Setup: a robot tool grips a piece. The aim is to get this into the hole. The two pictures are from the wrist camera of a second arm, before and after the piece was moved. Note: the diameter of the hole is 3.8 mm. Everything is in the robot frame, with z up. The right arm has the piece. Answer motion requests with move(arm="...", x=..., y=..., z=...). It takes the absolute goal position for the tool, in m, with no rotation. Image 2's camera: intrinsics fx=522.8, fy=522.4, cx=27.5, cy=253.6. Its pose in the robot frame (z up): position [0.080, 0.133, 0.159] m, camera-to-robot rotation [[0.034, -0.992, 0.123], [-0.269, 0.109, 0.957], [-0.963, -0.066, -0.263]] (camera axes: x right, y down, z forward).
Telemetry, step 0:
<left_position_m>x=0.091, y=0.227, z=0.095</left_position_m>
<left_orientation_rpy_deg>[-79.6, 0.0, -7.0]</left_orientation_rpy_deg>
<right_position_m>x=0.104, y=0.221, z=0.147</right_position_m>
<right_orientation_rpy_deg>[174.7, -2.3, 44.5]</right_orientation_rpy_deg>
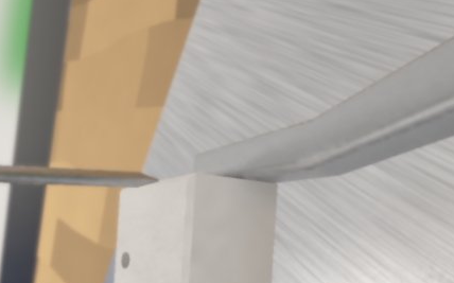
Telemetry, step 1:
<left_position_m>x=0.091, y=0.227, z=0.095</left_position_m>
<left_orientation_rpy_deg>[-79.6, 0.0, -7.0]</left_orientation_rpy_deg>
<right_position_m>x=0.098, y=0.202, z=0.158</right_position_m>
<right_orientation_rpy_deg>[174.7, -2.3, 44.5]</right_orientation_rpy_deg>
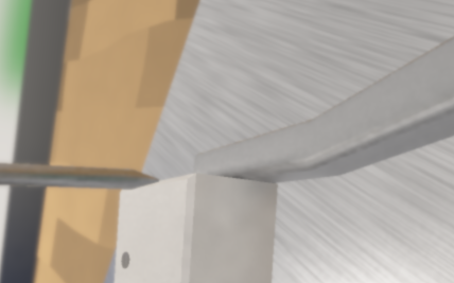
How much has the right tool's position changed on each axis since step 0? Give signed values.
x=-0.006, y=-0.019, z=0.011
